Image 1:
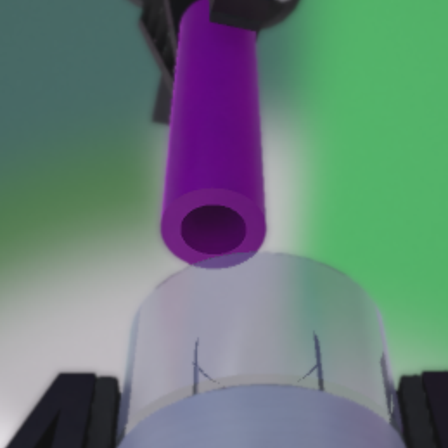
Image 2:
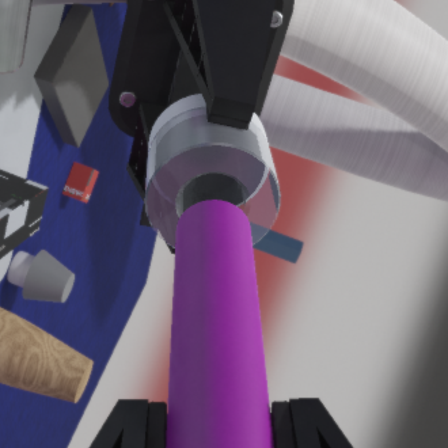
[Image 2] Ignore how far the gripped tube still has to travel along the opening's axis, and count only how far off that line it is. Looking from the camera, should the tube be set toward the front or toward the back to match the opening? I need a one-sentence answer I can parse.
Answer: It should be set toward the back.

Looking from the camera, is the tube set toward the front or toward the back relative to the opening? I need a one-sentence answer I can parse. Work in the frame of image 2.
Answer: It is set toward the front.

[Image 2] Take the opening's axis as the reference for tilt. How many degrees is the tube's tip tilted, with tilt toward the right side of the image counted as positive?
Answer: 2°

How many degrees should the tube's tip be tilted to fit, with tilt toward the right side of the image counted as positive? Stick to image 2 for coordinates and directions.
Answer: -2°

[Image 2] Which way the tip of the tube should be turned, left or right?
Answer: It should be turned to the left.
